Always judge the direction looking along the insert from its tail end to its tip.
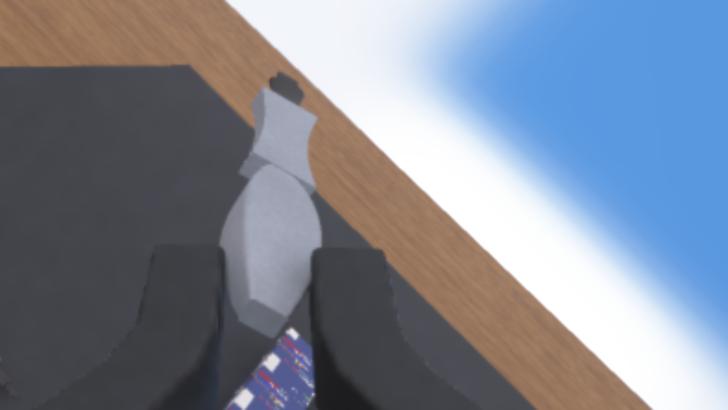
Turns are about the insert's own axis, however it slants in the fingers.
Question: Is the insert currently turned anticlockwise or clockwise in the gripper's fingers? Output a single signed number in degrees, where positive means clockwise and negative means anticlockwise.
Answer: +30
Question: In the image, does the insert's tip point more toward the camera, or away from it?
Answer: Away
